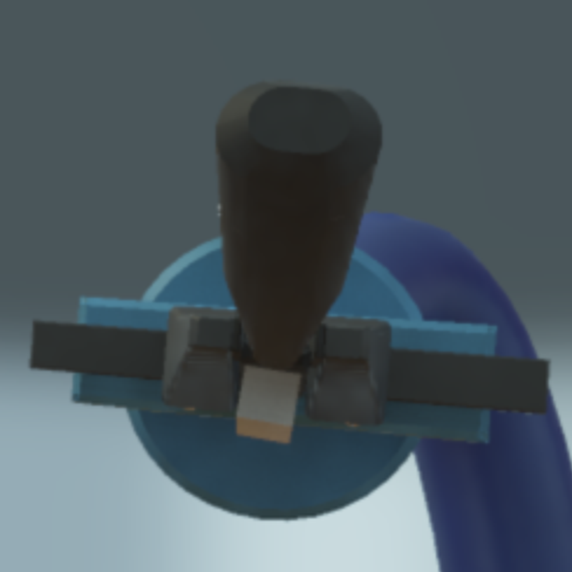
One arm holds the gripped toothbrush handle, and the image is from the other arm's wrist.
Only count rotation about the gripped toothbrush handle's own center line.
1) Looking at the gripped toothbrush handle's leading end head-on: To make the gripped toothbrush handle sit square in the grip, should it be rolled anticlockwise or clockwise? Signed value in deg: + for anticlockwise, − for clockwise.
5

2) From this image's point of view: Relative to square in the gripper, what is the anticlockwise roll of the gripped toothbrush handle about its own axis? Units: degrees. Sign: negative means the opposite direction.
-5
